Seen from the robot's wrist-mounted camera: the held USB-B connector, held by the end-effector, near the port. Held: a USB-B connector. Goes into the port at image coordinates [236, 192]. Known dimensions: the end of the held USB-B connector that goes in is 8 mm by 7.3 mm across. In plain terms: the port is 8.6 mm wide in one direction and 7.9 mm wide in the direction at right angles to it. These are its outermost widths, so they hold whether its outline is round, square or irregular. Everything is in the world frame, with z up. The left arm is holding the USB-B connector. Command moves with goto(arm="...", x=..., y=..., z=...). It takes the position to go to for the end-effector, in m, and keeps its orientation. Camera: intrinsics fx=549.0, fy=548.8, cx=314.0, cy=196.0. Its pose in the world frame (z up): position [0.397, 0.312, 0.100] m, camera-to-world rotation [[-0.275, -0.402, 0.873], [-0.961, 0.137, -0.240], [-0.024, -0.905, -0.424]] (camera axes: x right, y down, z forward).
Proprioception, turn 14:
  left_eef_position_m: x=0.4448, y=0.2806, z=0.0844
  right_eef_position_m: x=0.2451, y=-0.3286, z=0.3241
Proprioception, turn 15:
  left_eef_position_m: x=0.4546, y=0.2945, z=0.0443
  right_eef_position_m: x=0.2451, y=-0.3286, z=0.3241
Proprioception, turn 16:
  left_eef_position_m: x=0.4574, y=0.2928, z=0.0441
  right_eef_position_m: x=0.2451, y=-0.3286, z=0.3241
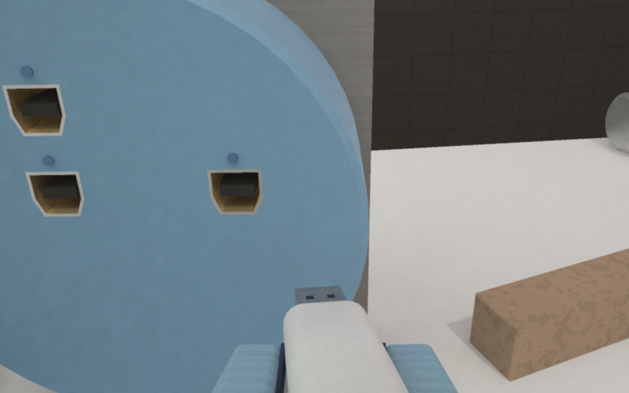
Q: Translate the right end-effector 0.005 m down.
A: goto(arm="right", x=0.2451, y=-0.3286, z=0.3191)
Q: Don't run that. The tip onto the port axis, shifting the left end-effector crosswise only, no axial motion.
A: goto(arm="left", x=0.4618, y=0.3069, z=0.0613)
